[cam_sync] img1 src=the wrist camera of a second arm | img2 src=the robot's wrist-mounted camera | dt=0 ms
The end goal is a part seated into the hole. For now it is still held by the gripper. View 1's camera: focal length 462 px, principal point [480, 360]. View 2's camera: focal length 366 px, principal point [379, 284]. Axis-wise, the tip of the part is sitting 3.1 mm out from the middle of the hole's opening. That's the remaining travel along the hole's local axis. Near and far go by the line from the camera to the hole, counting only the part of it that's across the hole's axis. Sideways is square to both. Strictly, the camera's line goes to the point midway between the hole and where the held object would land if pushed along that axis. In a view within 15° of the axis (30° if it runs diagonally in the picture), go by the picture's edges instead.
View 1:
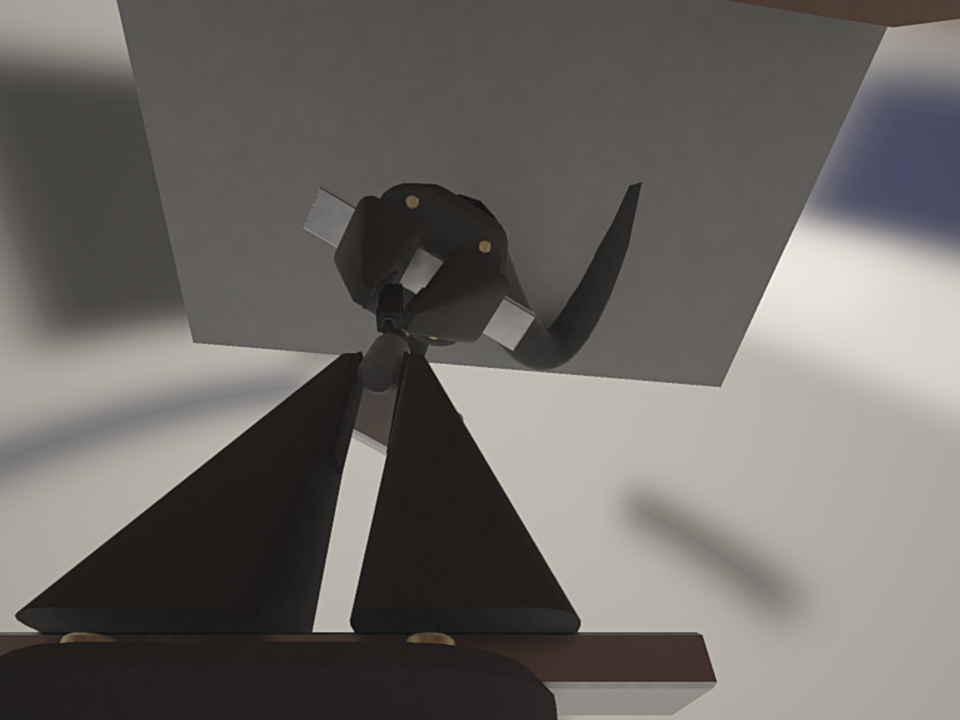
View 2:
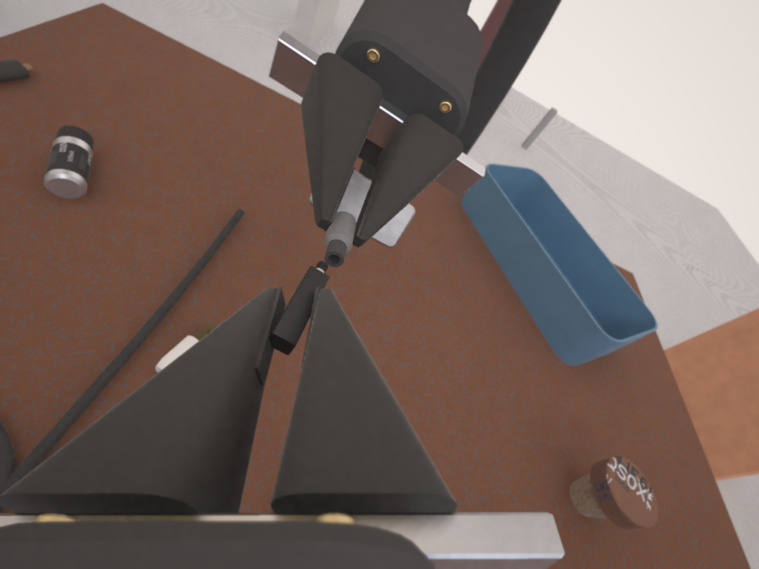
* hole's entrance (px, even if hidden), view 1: [396, 340]
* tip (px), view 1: [387, 330]
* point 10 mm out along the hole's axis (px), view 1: [402, 328]
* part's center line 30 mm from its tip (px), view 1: [392, 295]
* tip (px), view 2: [322, 265]
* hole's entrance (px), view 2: [334, 259]
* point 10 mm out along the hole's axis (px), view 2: [329, 279]
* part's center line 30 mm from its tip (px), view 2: [285, 334]
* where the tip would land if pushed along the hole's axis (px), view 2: [324, 259]
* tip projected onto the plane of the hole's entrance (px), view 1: [385, 333]
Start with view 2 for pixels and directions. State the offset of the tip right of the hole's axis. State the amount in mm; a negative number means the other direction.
-3.0
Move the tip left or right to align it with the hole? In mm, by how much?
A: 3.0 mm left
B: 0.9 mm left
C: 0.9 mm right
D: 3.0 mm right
D
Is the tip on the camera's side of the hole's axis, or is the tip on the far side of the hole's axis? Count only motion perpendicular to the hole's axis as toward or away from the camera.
far side
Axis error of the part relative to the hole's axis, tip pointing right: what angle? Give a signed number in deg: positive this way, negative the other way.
8.0
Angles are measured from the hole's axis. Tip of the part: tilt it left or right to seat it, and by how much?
Left by 8.0°
